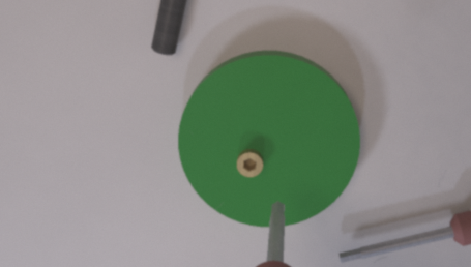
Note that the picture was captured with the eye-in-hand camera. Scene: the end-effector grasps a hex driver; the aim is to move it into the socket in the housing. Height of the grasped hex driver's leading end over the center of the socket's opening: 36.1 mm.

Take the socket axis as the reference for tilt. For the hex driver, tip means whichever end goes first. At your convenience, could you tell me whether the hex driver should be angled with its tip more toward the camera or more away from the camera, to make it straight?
Toward
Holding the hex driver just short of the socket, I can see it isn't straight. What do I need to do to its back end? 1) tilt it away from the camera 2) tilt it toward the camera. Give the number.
1
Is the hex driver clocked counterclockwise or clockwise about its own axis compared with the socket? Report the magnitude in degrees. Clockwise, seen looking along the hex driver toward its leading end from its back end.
5.7° counterclockwise
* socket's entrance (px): (249, 165)
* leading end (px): (278, 207)
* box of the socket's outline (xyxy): [243, 159, 255, 170]
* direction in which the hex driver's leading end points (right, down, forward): [-0.01, -0.32, 0.95]
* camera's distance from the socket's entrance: 26.8 cm
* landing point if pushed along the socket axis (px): (278, 171)
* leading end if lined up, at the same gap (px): (245, 200)
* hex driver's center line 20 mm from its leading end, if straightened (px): (278, 232)
